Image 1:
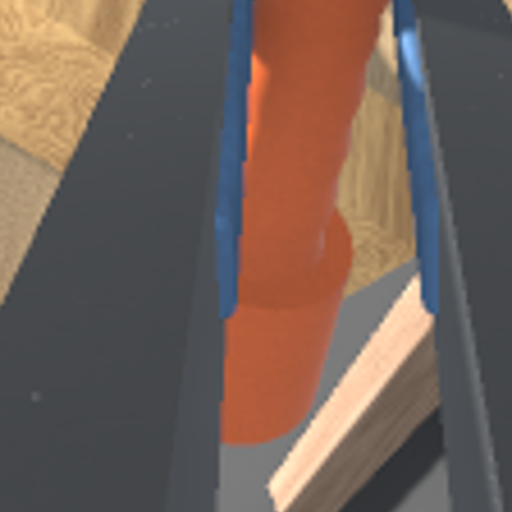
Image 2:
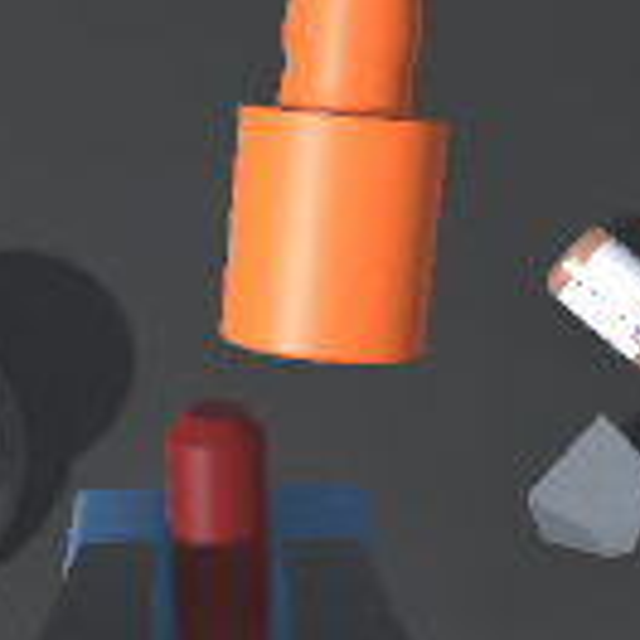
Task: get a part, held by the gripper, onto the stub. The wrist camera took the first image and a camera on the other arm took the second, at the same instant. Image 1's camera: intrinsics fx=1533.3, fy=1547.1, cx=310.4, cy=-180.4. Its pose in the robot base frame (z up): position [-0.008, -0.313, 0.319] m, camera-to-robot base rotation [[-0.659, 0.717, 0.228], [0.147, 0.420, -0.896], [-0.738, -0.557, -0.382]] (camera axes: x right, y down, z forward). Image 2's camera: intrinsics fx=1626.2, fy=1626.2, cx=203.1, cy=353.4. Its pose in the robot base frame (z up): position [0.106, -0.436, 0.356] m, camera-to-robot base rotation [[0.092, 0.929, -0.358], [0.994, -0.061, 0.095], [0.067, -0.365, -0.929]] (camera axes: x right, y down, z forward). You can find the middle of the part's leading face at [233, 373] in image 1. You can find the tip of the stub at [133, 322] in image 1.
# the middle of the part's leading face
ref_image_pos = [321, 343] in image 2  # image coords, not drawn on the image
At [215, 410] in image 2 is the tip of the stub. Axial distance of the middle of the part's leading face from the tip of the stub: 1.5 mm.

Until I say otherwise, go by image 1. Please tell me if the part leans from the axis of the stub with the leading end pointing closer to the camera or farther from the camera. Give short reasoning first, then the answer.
Leading end at [233, 373]
30 mm back along its center line: [292, 122]
If it were straight, that would be at [238, 92]
The difference has a component of 26.1 px closer to the camera
At about 7.4 px/mm, that's 26.1 / 7.4 = 3.5 mm
Its tail end leans asin(3.5 / 30) = 7° that way, so its leading end points farther from the camera
Final answer: Farther
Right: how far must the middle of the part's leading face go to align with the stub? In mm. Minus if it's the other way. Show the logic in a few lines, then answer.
Leading end at [233, 373], stub at [133, 322]
Gap along the axis ≈ 1.5 mm
Pushed straight on, it lands at [233, 386]
Its miss has a component of 100.6 px right
Scale that way ≈ 10.88 px/mm
Offset = 100.6 / 10.88 = 9.2 mm
Final answer: -9.2
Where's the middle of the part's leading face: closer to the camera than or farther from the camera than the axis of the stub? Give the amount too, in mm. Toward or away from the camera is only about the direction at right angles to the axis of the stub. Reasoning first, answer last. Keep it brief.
Image 1: leading end at [233, 373], stub at [133, 322]
Image 2: leading end at [321, 343], stub at [215, 410]
Let g be the gap along the axis, d the offset away from image 1's camera, and s the offset to the right in image 1
s ≈ 9.2 mm
In image 1 it looks -4.8 mm out along the axis: 0.73 g + 0.68 d - 0.03 s = -4.8
In image 2 it looks 8.0 mm across the axis (right is positive): -1.0 d - 0.04 s = 8.0
Solving: g = 1.6 mm, d = -8.4 mm
Final answer: Closer, 8.4 mm
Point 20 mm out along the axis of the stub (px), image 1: [129, 147]
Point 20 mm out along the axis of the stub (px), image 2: [208, 123]
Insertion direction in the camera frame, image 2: [0.03, 0.95, 0.32]
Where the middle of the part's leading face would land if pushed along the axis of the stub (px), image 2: [321, 362]
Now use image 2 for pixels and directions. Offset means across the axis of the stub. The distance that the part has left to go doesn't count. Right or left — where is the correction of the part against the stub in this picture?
Left
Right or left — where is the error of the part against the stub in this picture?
Right
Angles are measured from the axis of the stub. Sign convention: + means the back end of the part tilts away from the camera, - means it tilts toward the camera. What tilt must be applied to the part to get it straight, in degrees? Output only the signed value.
-9
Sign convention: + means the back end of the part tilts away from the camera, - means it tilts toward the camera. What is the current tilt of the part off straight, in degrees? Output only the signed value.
+9
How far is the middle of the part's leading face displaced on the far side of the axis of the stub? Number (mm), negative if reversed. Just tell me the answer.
9.8
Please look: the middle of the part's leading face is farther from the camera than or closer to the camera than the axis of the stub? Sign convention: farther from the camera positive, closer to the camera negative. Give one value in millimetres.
9.8
